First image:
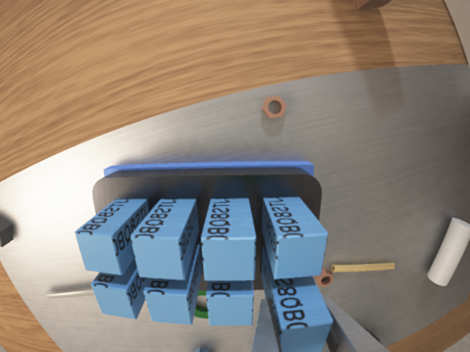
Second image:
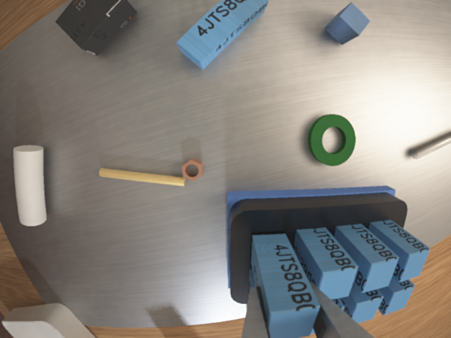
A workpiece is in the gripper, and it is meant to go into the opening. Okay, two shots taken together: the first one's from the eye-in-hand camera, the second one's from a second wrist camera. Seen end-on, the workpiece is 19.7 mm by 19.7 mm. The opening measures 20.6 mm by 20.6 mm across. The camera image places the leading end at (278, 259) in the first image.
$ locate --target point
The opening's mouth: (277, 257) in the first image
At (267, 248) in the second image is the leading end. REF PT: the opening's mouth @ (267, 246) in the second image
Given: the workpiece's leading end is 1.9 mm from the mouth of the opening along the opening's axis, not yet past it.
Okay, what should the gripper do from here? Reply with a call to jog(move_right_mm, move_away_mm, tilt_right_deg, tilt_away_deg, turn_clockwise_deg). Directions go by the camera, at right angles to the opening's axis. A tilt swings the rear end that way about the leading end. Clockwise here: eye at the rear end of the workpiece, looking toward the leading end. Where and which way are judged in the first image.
jog(-0.1, 0.4, 0, 0, 0)
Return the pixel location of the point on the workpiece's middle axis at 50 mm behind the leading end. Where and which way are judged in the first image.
(298, 322)
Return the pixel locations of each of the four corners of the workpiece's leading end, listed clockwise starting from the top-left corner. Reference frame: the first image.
(263, 246), (295, 244), (292, 270), (262, 272)
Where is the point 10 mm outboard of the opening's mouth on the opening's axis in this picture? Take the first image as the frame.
(280, 267)
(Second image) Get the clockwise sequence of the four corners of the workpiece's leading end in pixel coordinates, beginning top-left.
(253, 235), (284, 234), (281, 259), (252, 261)
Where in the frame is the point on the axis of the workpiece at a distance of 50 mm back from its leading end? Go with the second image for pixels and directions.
(286, 307)
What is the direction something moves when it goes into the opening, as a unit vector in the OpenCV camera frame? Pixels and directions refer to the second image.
[0.00, -0.23, 0.97]
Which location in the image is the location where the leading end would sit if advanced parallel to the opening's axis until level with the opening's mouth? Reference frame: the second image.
(267, 246)
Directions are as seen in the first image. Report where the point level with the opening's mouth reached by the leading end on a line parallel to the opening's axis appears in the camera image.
(278, 257)
